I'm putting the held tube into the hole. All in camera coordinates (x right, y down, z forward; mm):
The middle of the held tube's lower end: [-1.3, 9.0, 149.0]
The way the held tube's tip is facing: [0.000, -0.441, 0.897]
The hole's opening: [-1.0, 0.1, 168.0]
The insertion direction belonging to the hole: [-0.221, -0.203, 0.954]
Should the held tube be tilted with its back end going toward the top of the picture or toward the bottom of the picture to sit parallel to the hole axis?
Up

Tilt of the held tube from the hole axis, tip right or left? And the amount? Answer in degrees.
12° right

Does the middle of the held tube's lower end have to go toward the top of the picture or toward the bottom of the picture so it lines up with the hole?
Up

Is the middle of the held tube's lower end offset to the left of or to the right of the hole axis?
Left
